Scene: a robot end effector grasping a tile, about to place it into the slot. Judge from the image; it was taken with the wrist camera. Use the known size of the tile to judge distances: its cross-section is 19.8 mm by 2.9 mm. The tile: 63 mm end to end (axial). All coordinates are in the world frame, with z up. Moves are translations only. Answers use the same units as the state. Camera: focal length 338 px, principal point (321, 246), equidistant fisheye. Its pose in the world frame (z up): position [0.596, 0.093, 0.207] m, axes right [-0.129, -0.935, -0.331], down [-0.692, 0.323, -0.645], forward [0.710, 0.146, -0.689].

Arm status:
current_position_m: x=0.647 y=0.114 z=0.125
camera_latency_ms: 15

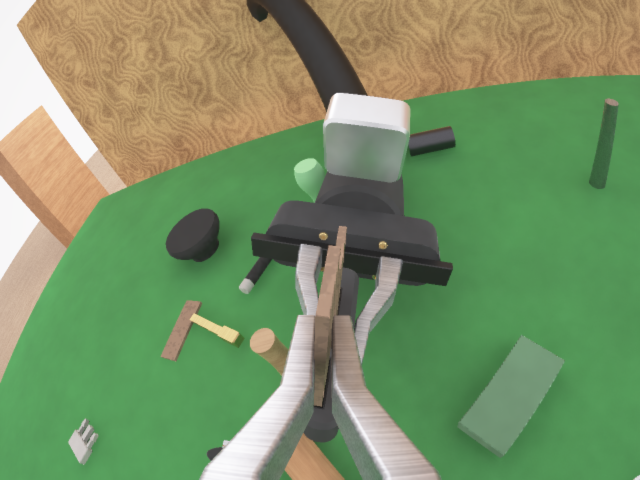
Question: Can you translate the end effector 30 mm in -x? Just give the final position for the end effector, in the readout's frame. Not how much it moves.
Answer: x=0.617 y=0.114 z=0.125

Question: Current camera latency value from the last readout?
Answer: 15 ms
